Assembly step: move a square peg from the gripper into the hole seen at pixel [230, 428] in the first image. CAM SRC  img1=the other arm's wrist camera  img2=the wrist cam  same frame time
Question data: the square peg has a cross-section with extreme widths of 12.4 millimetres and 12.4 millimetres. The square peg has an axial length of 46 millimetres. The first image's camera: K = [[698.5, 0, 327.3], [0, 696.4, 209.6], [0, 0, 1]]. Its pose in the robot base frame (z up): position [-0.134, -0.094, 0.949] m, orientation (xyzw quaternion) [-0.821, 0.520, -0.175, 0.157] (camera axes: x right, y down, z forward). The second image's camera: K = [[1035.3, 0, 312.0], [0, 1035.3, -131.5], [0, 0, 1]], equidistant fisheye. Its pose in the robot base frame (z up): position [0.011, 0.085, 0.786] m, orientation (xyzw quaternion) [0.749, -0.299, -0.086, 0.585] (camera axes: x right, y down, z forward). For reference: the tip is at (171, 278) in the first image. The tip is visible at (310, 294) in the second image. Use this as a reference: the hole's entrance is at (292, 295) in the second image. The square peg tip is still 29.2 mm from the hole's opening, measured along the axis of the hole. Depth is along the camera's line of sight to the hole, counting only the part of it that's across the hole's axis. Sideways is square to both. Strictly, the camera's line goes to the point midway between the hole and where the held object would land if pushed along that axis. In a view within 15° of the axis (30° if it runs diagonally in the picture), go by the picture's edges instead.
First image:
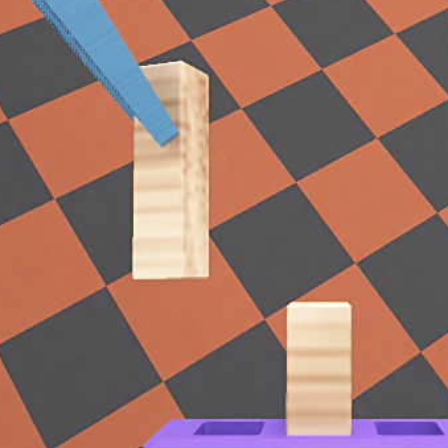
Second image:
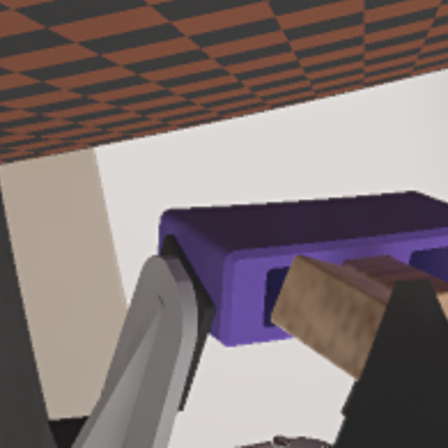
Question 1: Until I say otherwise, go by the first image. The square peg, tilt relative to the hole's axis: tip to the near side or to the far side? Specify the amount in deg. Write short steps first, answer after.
If it were straight, the square peg would be seen about 90° from end-on
It's seen about 90° from end-on
Its back end leans 90 - 90 = 0°
Final answer: 0°
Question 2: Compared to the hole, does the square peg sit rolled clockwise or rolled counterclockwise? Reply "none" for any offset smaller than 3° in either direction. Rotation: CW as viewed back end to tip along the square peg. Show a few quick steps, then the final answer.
Across its tip, its midline runs from (148, 279) to (195, 278)
Matched to the hole, that would run from (145, 279) to (198, 278)
So it's rolled about 19° clockwise
Final answer: Clockwise
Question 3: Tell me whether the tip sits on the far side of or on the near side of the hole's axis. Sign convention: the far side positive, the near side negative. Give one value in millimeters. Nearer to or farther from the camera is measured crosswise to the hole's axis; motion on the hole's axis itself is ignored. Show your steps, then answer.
The first image: tip at (171, 278), hole at (230, 428)
The second image: tip at (310, 294), hole at (292, 295)
Let g be the gap along the axis, d the offset away from the first image's camera, and s the offset to the right in the first image
s ≈ -12.5 mm
In the first image it looks 31.4 mm out along the axis: 0.98 g + 0.2 d + 0.01 s = 31.4
In the second image it looks -1.8 mm across the axis (down is positive): -0.72 d - 0.69 s = -1.8
Solving: g = 29.2 mm, d = 14.5 mm
Final answer: 14.5
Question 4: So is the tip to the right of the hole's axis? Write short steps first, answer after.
Tip at (171, 278), hole at (230, 428)
Gap along the axis ≈ 29.2 mm
Pushed straight in, it lands at (168, 416)
Its miss has a component of 62.0 px left
Scale that way ≈ 4.97 px/mm
Offset = 62.0 / 4.97 = 12.5 mm
Final answer: No
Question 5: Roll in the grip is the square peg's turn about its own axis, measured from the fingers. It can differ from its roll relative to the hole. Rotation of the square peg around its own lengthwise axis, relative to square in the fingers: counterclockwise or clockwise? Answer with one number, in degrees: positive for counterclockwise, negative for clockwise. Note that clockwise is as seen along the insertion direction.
-28
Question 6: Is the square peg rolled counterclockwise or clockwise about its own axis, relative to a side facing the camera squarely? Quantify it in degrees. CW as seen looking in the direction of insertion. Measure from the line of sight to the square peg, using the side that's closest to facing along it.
Clockwise, 32°
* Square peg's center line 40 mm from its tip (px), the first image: (172, 98)
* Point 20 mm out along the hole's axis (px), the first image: (231, 325)
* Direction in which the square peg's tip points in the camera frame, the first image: [0.02, 1.00, -0.10]
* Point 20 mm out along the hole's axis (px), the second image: (348, 329)
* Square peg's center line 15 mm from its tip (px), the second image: (360, 324)
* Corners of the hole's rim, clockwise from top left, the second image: (266, 268), (322, 262), (317, 320), (262, 328)
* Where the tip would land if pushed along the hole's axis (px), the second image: (229, 244)
